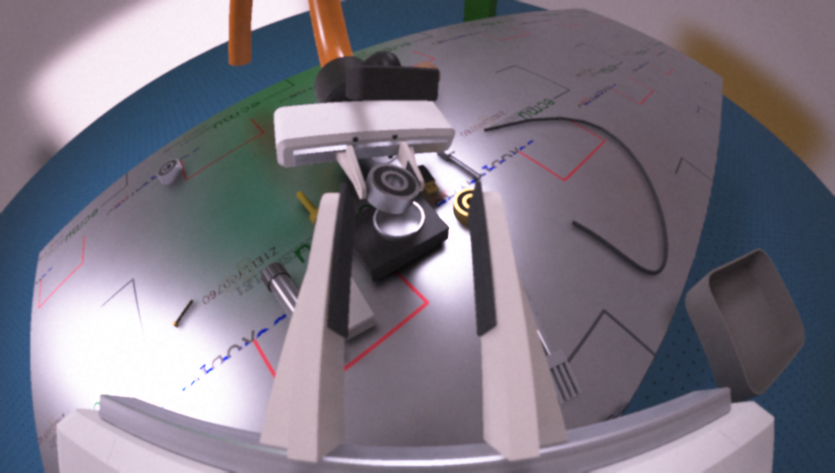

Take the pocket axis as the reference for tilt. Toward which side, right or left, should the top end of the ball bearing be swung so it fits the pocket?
left
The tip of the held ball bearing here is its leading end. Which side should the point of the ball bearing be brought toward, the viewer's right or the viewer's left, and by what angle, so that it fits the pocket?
The viewer's right, 23°
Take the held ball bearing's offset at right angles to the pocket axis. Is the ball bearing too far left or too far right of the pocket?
left
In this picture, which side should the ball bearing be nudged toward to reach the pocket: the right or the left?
It should be nudged toward the right.
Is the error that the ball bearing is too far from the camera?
No
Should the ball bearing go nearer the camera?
No
